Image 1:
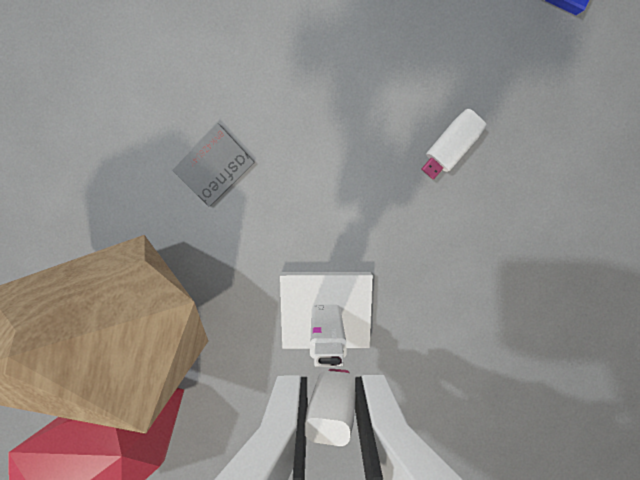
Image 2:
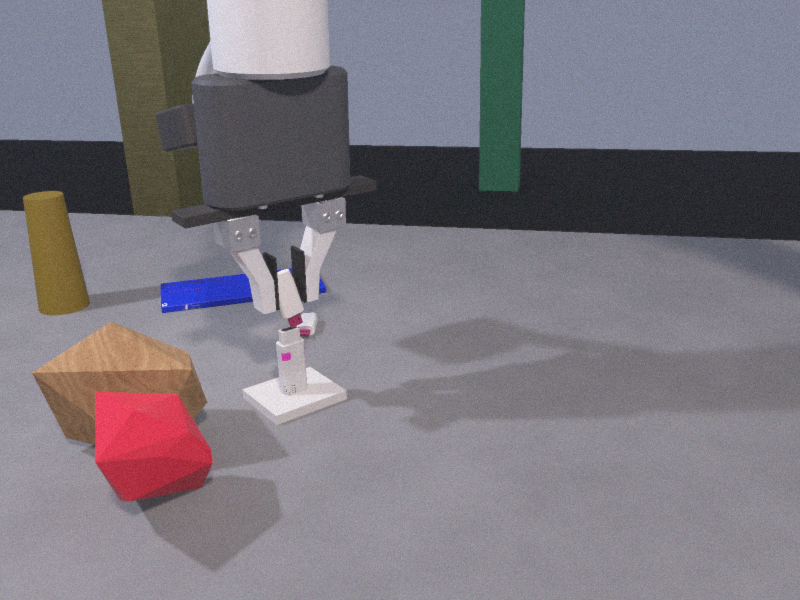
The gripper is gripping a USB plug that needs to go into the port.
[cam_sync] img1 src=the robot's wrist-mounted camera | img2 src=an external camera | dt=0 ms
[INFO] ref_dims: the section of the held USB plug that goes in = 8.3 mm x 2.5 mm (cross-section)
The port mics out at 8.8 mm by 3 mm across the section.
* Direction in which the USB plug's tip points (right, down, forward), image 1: [0.17, -0.02, 0.99]
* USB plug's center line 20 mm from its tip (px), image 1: (332, 403)
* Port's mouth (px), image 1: (329, 360)
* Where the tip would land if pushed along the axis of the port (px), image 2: (297, 328)

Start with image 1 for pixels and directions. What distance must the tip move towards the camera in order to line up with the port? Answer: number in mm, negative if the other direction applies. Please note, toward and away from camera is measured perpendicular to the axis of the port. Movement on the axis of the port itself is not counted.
3.5

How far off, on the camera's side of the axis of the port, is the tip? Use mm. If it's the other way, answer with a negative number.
-3.5
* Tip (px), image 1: (339, 371)

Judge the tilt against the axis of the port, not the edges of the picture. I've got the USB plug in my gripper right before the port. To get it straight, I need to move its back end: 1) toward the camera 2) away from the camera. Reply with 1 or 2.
2

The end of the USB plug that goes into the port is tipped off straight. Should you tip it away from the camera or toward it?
toward
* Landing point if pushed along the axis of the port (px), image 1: (338, 367)

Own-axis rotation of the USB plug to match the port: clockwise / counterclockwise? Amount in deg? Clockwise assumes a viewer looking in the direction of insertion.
0 degrees
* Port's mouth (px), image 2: (288, 328)
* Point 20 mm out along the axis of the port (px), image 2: (286, 296)
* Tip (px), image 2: (296, 325)

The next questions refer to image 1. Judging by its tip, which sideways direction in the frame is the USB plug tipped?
Right

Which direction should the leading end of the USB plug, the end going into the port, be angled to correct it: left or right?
left
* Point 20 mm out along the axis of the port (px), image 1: (331, 400)

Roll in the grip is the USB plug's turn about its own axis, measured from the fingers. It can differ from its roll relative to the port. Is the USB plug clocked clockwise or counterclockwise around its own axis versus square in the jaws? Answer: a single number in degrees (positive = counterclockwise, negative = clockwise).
-1
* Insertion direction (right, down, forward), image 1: [-0.01, -0.21, 0.98]

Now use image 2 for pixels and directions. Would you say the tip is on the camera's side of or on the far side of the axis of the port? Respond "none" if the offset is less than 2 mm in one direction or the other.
none

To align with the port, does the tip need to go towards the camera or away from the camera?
Away
